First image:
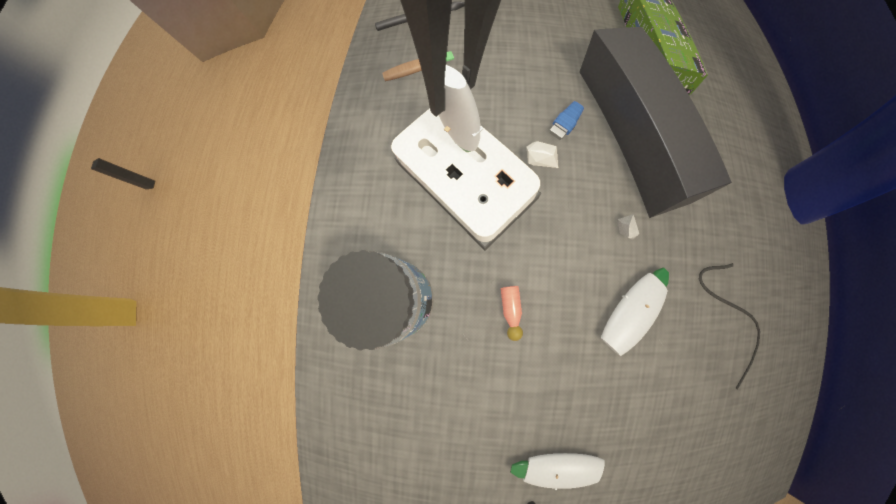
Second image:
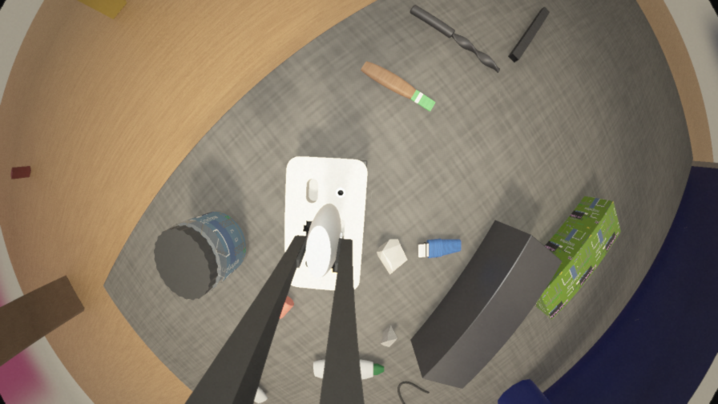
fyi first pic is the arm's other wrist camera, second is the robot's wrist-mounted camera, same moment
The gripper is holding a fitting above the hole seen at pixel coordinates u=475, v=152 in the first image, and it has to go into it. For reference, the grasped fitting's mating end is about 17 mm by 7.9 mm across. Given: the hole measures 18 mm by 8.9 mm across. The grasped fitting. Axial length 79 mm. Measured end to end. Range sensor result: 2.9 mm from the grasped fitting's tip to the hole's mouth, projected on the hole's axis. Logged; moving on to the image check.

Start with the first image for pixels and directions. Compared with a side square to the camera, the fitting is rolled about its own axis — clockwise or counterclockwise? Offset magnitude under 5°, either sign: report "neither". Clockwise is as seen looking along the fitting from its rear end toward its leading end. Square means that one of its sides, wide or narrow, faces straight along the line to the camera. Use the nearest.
Counterclockwise

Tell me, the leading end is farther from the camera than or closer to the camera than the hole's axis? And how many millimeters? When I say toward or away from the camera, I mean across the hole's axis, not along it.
Farther, 2.8 mm

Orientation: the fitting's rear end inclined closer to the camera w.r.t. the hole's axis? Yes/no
No

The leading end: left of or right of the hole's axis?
Left

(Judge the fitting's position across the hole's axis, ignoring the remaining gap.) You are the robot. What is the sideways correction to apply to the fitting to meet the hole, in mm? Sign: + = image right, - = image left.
+7.4 mm

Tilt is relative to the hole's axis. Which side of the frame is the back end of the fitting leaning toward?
Left

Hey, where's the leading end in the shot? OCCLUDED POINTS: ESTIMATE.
(464, 148)

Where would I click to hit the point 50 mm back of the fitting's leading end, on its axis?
(455, 107)

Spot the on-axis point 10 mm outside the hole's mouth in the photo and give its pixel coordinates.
(475, 146)

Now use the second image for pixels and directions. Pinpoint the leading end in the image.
(333, 222)

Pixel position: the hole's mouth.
(338, 230)

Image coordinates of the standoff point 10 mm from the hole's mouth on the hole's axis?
(337, 234)

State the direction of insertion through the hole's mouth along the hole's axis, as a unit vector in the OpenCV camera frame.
[-0.01, -0.14, 0.99]

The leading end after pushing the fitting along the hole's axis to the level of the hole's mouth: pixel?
(333, 221)

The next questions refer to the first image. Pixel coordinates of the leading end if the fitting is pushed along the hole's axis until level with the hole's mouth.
(465, 150)

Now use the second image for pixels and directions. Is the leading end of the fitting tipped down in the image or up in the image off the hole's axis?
Down

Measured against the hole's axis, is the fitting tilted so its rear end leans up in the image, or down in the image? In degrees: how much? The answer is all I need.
Up, 3°

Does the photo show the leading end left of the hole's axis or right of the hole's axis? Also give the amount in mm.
Left, 3.6 mm

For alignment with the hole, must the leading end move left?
No
